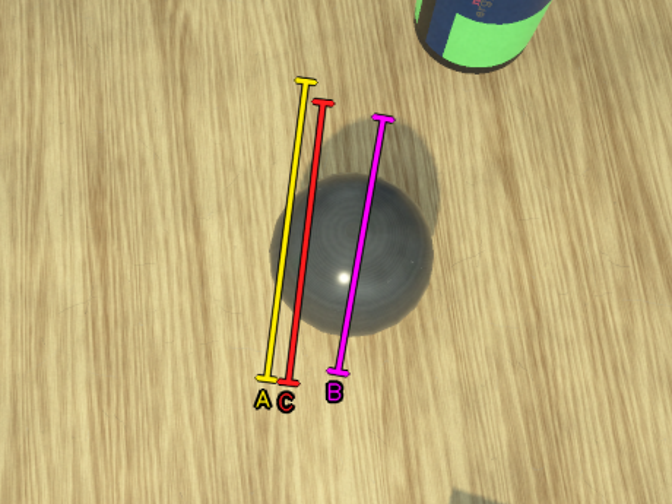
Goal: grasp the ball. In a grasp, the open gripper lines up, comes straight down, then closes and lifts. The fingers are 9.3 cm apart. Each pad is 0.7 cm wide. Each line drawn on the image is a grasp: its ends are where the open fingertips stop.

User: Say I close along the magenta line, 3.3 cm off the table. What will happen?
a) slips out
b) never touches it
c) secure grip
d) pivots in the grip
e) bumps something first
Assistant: c
